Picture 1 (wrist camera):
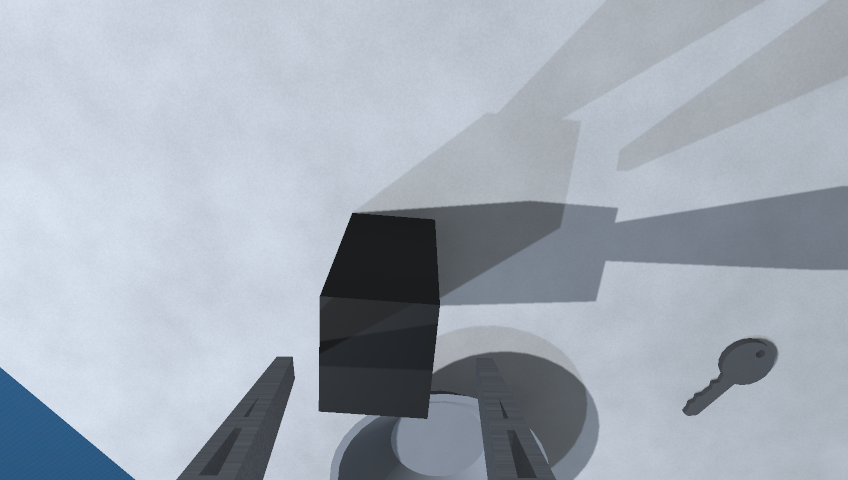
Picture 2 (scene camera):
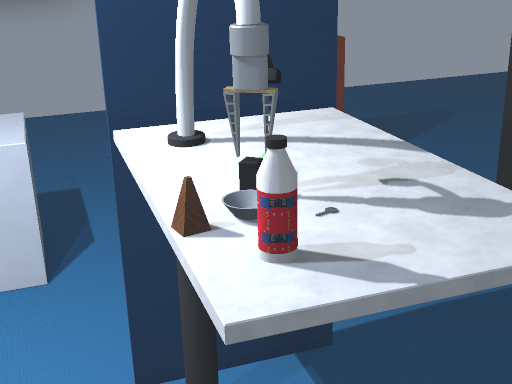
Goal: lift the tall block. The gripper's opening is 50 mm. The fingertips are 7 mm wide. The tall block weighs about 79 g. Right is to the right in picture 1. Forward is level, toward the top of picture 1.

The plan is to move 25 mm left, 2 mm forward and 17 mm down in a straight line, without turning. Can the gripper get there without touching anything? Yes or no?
No
